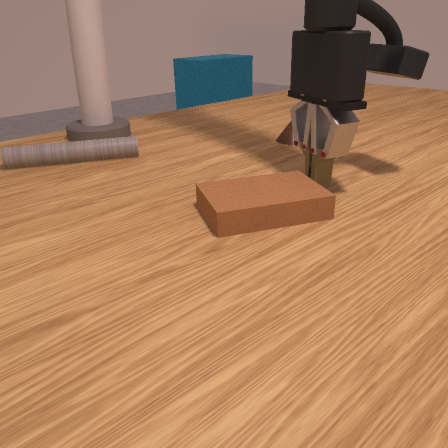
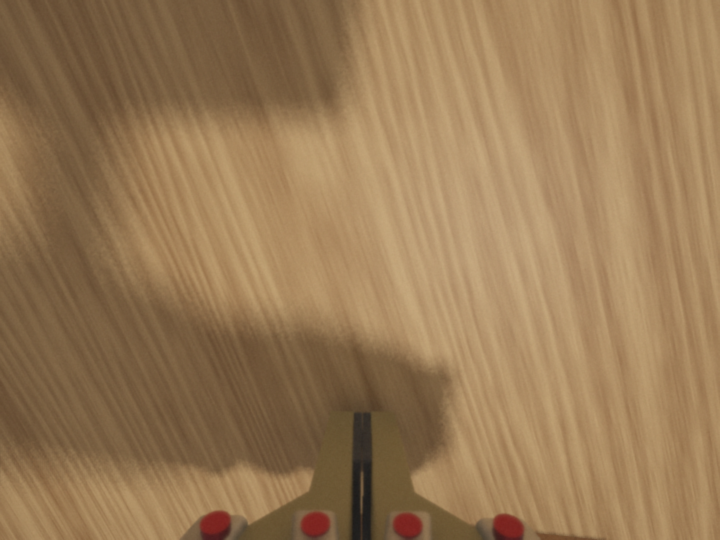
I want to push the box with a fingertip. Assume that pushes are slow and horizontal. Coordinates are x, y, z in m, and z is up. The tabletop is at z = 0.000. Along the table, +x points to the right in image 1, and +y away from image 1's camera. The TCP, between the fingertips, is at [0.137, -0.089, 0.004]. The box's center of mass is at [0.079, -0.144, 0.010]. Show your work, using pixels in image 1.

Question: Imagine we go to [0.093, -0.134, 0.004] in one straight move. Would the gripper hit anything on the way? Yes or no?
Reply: Path of the gripper's tip: [317, 183] to [277, 202]
Height above the table: 0.004 m to 0.004 m
After 0.013 m, a finger hits the box at [298, 170].
Answer: Yes
